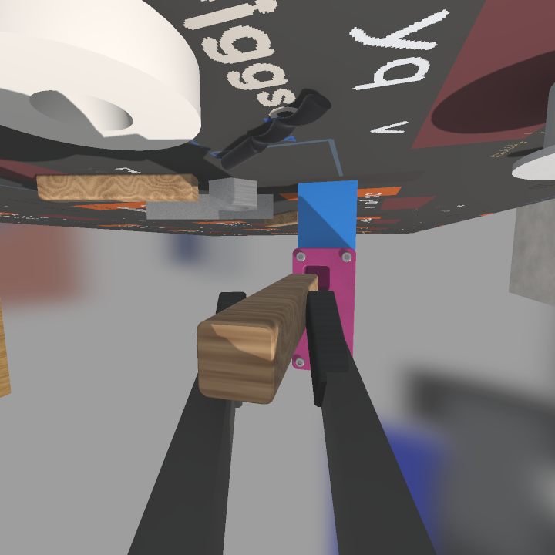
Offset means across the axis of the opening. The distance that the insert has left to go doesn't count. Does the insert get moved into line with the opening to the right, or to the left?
right
